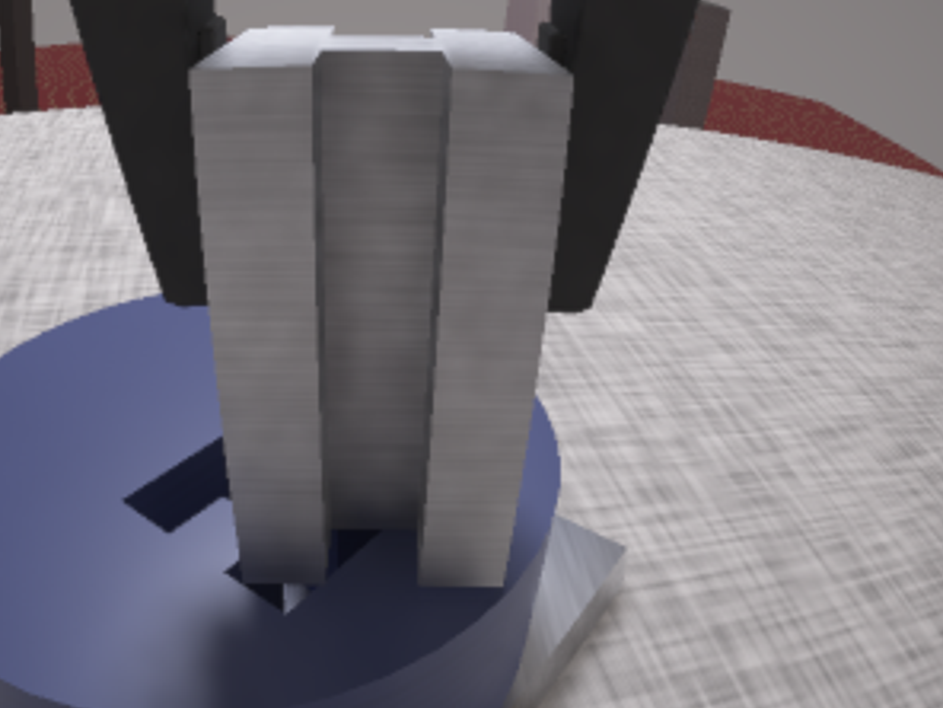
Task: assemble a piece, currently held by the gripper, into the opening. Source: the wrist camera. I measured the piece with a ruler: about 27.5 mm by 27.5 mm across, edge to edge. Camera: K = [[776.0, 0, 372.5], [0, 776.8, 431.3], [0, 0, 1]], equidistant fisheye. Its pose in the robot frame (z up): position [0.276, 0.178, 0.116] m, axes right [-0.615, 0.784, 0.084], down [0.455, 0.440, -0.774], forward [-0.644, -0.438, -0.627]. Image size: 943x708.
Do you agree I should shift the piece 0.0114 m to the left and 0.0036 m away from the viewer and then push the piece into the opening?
No. Turn the piece 37° clockwise, as seen from its tail end. Then make that move, and push it straight in.

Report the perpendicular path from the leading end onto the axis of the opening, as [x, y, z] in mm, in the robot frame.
[4.9, -10.8, -1.0]

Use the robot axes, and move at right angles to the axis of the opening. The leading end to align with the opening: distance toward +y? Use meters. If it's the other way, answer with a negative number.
-0.0108

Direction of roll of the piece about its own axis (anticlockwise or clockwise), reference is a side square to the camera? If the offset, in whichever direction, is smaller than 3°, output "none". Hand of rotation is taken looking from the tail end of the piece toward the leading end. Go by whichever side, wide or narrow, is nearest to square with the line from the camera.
none

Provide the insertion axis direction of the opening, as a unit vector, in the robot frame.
[0.00, 0.09, -1.00]

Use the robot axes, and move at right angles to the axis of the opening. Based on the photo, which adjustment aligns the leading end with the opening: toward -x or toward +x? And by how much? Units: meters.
+x, 0.0049 m

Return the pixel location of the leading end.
(374, 501)

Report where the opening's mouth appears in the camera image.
(279, 491)

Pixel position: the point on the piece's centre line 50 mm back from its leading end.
(381, 59)

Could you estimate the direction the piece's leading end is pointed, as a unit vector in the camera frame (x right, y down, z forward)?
[-0.01, 0.81, 0.58]

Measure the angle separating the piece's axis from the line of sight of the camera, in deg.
49°

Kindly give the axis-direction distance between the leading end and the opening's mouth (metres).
0.0010 m

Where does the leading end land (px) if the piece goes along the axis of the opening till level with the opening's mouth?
(374, 507)

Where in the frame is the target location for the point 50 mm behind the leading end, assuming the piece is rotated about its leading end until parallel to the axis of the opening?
(381, 59)
